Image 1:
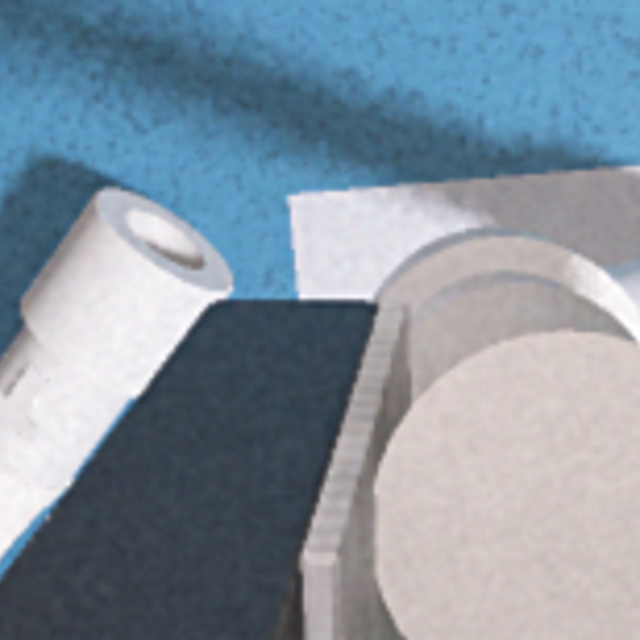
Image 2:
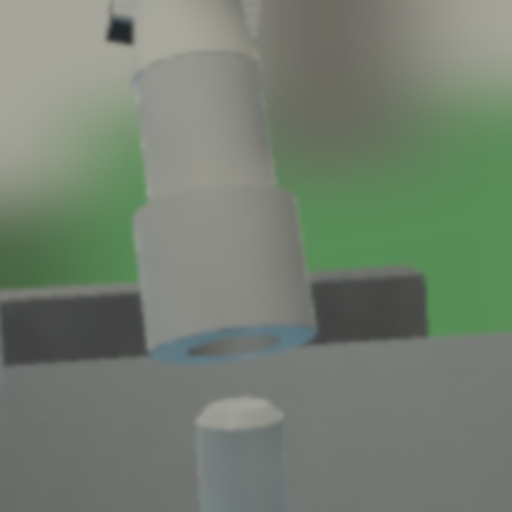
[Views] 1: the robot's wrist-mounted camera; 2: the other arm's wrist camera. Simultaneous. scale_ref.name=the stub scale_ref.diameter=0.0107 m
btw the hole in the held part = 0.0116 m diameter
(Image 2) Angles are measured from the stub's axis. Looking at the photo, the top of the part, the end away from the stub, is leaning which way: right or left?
left

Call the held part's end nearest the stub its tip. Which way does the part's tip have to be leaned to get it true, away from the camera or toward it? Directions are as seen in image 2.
Away

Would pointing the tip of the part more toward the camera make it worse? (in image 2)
Yes

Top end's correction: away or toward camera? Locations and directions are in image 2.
toward
